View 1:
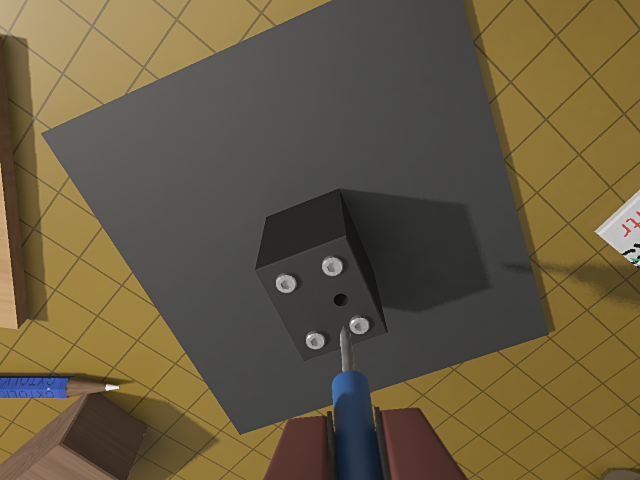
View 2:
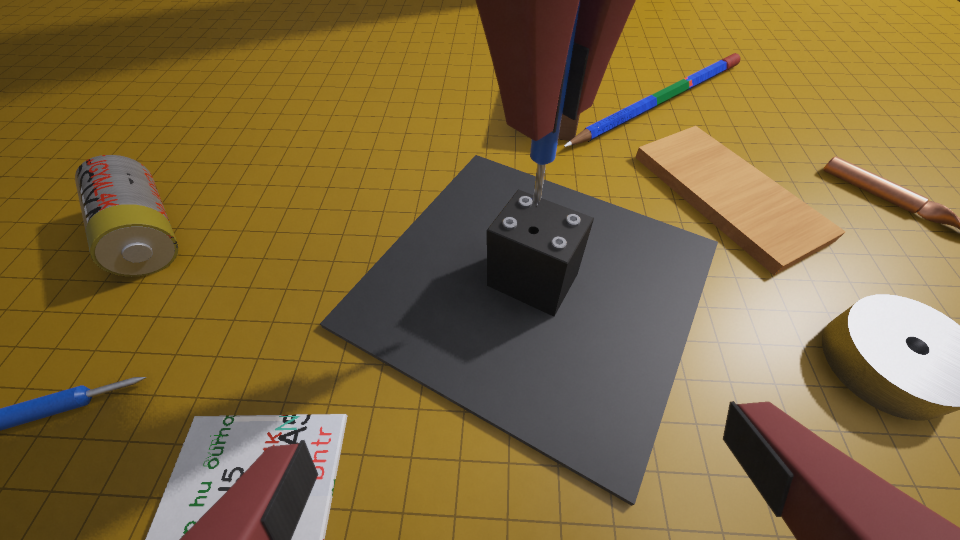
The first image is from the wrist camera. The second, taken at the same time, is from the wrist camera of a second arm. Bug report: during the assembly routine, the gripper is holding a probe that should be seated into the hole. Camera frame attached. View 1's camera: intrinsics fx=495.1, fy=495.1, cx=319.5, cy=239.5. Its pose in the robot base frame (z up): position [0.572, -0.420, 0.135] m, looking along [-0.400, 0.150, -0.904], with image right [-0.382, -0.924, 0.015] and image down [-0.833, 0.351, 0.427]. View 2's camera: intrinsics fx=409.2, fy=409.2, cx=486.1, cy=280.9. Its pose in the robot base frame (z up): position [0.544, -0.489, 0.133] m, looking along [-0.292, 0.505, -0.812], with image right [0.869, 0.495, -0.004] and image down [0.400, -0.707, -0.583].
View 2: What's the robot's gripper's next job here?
It's lined up and straight, so slide it straight in.

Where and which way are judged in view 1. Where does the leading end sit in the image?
[344, 325]

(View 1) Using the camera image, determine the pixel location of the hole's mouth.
[340, 299]

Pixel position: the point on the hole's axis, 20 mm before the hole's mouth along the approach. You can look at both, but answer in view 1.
[346, 353]

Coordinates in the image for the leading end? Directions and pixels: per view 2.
[536, 207]

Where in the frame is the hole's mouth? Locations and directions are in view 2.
[533, 230]

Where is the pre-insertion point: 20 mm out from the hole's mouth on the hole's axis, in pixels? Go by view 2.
[539, 182]

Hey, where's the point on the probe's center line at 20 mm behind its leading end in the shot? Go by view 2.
[543, 151]

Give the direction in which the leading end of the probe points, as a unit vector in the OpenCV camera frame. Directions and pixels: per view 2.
[0.00, 0.58, 0.81]

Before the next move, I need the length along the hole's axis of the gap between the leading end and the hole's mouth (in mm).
10.4 mm

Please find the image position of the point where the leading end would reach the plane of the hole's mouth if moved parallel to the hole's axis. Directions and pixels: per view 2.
[533, 230]

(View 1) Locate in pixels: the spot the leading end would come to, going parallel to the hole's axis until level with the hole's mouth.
[341, 299]
